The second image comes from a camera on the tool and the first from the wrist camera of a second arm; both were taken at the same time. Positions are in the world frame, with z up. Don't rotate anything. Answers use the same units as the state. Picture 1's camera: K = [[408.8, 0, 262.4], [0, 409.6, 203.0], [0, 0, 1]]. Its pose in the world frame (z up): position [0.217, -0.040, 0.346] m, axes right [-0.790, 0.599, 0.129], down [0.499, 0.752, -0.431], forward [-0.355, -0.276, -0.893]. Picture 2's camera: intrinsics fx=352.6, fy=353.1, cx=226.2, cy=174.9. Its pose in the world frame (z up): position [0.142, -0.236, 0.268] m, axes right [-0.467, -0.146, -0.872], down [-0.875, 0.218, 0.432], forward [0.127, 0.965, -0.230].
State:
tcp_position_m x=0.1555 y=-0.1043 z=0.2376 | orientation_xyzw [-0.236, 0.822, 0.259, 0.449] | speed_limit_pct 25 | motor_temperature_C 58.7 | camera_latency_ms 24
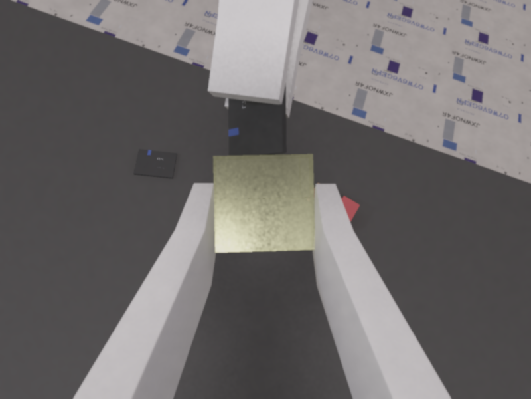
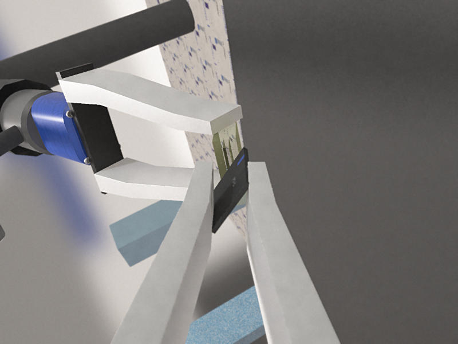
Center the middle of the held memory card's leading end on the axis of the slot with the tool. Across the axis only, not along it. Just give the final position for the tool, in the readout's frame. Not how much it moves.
x=0.1537 y=-0.1030 z=0.2379
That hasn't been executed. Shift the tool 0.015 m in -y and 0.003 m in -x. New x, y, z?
x=0.1525 y=-0.1193 z=0.2376
